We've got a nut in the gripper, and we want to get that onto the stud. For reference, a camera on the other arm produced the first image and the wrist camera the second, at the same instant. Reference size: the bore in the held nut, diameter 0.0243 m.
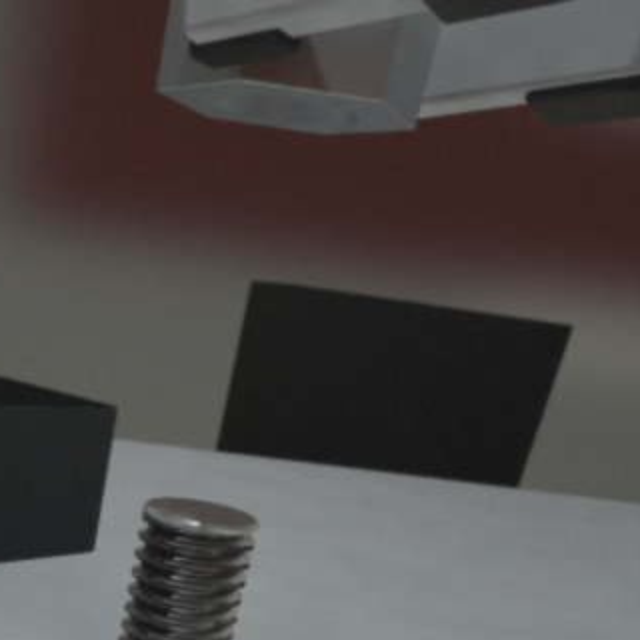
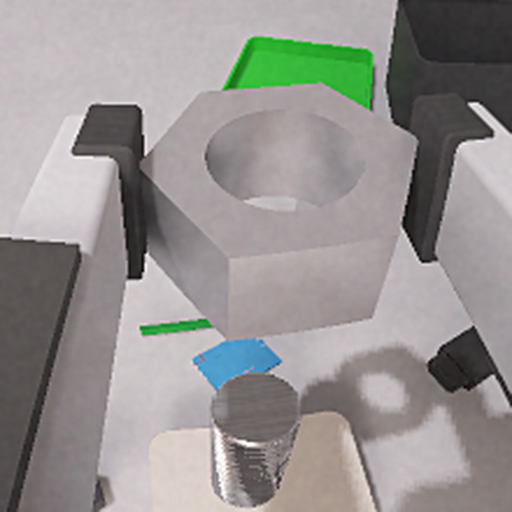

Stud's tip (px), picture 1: [201, 511]
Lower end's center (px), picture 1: [285, 110]
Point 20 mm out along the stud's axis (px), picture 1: [223, 407]
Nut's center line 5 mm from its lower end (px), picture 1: [292, 76]
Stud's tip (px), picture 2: [256, 407]
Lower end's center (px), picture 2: [276, 243]
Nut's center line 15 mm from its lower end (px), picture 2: [283, 180]
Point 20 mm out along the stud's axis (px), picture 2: [261, 373]
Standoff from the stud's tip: 68.7 mm
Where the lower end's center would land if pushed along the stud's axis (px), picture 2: [256, 406]
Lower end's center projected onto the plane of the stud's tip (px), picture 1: [201, 510]
